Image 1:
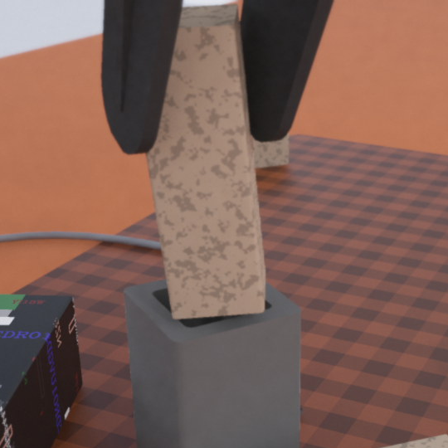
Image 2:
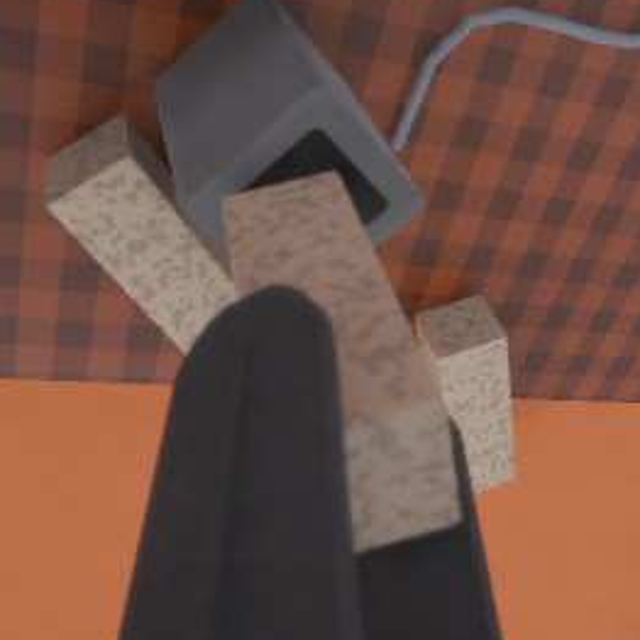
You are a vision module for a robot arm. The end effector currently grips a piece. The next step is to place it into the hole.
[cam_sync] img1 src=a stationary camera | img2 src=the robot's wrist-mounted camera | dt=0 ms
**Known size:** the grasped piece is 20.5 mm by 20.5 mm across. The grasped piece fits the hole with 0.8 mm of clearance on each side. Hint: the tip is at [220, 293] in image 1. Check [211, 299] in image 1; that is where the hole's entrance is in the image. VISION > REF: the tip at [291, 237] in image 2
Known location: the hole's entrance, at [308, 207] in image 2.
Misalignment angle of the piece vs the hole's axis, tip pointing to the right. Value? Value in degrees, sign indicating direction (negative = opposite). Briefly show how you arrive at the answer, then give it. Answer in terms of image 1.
Tip at [220, 293]
50 mm back along its center line: [192, 80]
If it were straight, that would be at [214, 77]
The difference has a component of 21.5 px to the left
At about 4.91 px/mm, that's 21.5 / 4.91 = 4.4 mm
Its rear end leans asin(4.4 / 50) = 5° that way, so its tip points to the right
Final answer: 5
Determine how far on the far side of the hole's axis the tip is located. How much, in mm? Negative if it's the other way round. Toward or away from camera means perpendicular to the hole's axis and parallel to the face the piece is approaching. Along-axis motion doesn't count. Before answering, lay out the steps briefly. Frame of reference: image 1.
Image 1: tip at [220, 293], hole at [211, 299]
Image 2: tip at [291, 237], hole at [308, 207]
Let g be the gap along the axis, d the offset away from image 1's camera, and s the offset to the right in image 1
s ≈ 2.3 mm
In image 1 it looks 1.2 mm out along the axis: 0.9 g + 0.43 d = 1.2
In image 2 it looks -4.9 mm across the axis (right is positive): 0.99 d - 0.12 s = -4.9
Solving: g = 3.6 mm, d = -4.7 mm
Final answer: -4.7
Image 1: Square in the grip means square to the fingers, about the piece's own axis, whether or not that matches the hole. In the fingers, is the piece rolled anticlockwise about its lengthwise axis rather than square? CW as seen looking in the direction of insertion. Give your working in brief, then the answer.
Across its tip, its midline runs from [176, 297] to [265, 290]
Square in the fingers, that would run from [180, 307] to [259, 281]
So it's rolled about 29° clockwise
Final answer: no
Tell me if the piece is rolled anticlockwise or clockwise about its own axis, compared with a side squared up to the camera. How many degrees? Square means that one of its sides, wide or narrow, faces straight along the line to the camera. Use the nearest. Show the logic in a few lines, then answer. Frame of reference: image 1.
Across its tip, its midline runs from [176, 297] to [265, 290]
Square to the camera, that would run from [176, 299] to [264, 288]
So it's rolled about 7° clockwise
Final answer: 7° clockwise
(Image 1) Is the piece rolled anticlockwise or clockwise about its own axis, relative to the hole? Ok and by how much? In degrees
29° clockwise
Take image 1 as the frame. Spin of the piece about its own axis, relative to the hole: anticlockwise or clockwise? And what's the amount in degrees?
29° clockwise
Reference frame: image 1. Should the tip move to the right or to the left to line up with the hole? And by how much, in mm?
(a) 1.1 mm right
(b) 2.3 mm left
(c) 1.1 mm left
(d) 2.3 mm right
b
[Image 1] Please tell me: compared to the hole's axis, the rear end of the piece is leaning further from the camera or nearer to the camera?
nearer
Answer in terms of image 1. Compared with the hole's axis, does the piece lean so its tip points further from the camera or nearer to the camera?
further
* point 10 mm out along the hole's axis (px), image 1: [209, 261]
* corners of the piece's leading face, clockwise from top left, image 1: [180, 276], [265, 270], [264, 312], [171, 319]
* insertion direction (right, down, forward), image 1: [-0.04, 0.90, 0.44]
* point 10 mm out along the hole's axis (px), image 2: [322, 236]
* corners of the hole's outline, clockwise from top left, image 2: [219, 209], [317, 123], [392, 205], [301, 281]
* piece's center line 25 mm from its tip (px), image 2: [315, 313]
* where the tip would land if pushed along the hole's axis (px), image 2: [287, 226]
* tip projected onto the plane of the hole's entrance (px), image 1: [221, 307]
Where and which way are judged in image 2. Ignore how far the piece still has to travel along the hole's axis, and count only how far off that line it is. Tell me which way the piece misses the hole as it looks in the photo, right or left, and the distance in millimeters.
Left, 4.9 millimeters
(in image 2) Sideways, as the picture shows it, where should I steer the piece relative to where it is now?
Further right
